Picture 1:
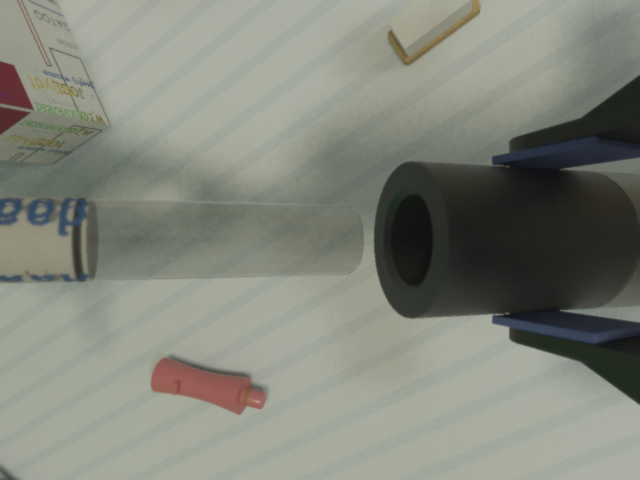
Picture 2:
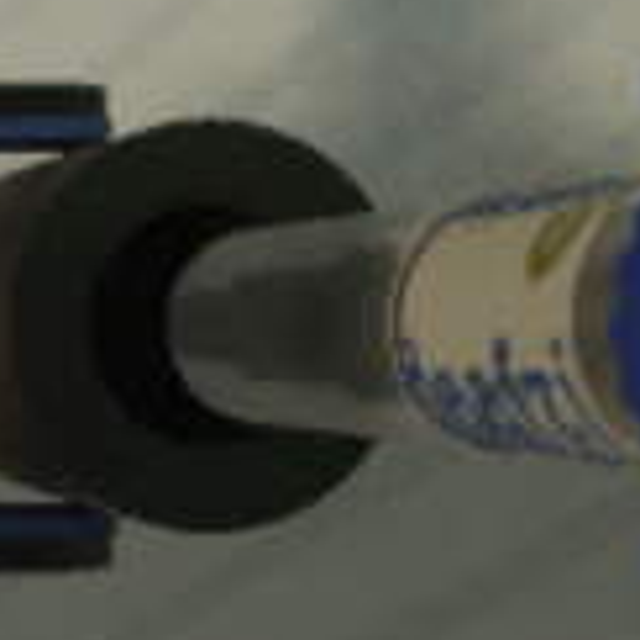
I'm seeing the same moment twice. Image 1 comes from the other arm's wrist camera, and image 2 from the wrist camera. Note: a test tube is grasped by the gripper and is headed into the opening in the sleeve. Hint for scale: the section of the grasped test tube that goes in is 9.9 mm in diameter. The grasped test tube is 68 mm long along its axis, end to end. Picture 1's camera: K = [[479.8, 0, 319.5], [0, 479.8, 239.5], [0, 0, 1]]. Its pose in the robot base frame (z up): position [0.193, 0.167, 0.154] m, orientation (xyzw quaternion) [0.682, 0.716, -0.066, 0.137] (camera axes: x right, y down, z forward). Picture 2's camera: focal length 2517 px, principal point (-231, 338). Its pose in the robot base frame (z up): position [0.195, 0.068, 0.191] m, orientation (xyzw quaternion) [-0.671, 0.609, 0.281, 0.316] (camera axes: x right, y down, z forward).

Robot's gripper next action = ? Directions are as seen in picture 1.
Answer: It's lined up and straight, so slide it straight in.
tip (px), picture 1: (351, 240)
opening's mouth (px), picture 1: (405, 240)
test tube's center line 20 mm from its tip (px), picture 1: (207, 240)
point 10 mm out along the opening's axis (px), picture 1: (341, 240)
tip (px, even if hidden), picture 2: (256, 325)
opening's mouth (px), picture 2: (211, 326)
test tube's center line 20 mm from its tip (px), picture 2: (391, 324)
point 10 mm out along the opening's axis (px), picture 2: (265, 325)
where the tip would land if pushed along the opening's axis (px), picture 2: (211, 326)
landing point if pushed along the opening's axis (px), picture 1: (405, 240)
